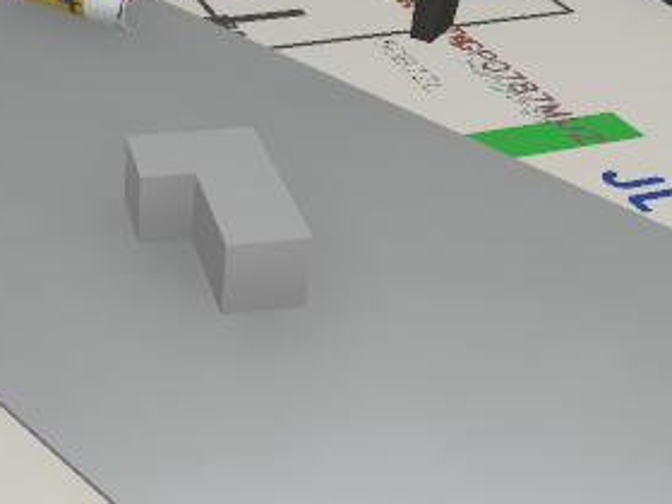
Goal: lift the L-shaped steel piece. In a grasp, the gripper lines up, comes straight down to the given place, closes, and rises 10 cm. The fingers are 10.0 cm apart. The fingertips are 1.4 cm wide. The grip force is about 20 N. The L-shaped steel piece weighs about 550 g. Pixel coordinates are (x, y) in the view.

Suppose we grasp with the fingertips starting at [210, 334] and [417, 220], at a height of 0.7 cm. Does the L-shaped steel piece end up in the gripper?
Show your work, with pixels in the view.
Way in: clear.
The fingers overlap it by 2.0 cm from their tips.
They meet a corner or a slope.
That's too steep for friction to hold.
Answer: No
